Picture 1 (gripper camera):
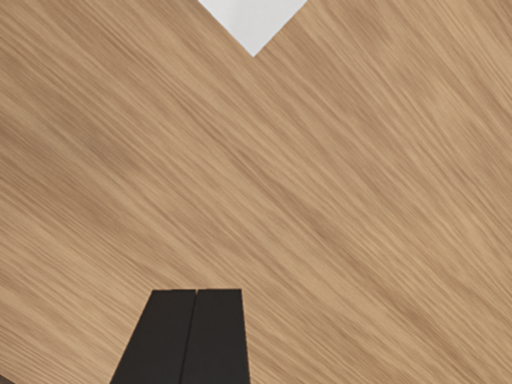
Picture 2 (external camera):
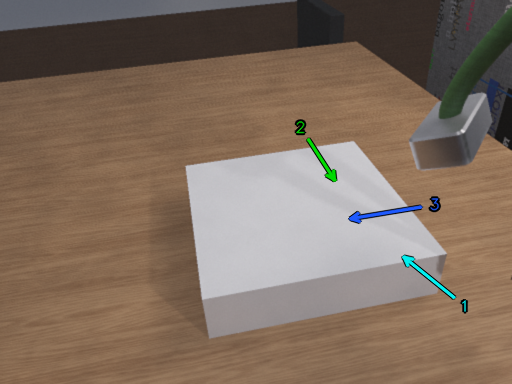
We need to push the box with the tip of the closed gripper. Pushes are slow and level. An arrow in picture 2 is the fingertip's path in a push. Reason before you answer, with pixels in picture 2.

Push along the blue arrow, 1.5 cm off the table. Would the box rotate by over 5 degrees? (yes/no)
Center of mass: (295, 221)
Path: (420, 207) to (350, 218)
The line of the push goes through the center of mass.
That leaves almost no lever to turn it.
Answer: no
